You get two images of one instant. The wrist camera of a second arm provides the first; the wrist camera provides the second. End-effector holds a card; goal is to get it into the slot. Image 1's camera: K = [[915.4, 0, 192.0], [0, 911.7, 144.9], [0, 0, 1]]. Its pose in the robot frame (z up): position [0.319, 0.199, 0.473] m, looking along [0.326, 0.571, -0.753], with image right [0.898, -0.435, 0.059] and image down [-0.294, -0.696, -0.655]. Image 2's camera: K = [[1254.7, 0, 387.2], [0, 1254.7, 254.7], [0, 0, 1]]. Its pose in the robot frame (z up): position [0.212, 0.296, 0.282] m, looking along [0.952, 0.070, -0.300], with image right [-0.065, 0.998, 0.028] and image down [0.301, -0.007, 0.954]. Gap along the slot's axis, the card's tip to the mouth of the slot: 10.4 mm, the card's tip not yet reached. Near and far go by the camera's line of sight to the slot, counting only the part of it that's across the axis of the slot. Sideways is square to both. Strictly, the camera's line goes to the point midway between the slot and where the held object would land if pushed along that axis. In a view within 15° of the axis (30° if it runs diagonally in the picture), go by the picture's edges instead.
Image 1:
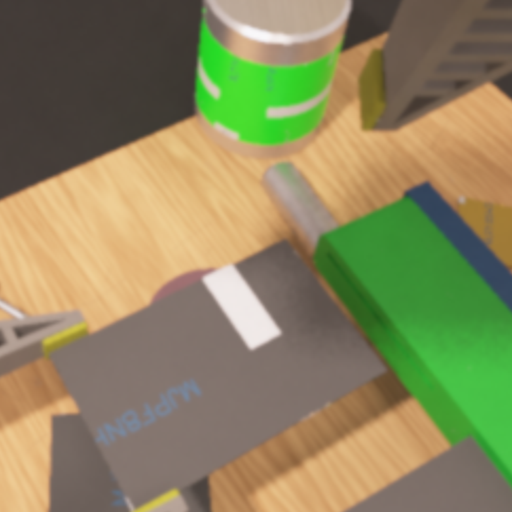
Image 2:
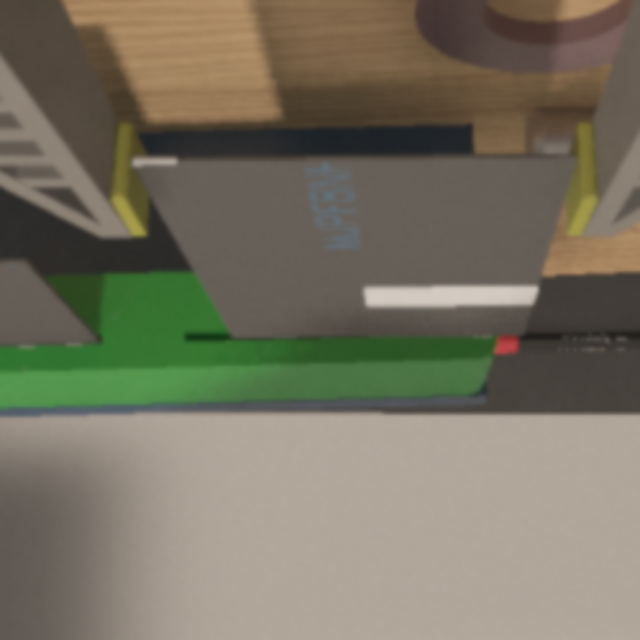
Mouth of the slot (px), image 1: (377,317)
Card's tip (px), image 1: (334,301)
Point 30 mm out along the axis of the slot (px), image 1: (299,357)
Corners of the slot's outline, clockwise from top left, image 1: (328,252), (433,386), (431,390), (327,255)
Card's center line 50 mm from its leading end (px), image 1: (198,373)
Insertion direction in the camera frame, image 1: [0.87, -0.34, 0.36]
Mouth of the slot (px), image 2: (326,333)
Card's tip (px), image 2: (377,334)
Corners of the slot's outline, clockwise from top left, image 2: (186,331), (465,324), (466,334), (185,342)
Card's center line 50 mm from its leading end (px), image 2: (366,250)
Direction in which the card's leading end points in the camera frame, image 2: [0.03, 0.31, 0.95]
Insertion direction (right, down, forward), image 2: [0.00, 0.30, 0.95]
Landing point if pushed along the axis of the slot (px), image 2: (378,347)
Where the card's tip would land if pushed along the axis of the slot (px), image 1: (360,288)
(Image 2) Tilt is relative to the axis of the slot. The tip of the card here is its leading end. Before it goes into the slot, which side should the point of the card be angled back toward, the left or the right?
It should be angled back toward the left.
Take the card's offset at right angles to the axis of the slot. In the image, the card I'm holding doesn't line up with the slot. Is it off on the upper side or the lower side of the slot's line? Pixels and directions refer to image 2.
lower
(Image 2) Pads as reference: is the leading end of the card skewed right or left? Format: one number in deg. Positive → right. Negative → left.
+2
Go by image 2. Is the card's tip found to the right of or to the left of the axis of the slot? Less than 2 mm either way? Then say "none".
Right
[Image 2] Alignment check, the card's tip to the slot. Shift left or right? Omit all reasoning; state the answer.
Left
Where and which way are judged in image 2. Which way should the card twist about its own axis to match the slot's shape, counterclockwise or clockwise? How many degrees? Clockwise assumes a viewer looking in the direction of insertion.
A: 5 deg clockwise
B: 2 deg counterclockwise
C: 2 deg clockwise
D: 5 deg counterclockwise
B
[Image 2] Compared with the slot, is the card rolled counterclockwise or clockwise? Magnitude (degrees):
Clockwise, 2 deg
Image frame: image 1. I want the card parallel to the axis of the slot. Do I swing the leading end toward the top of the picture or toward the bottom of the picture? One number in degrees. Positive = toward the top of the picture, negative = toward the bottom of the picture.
-2
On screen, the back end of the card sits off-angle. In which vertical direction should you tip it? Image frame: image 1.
Up
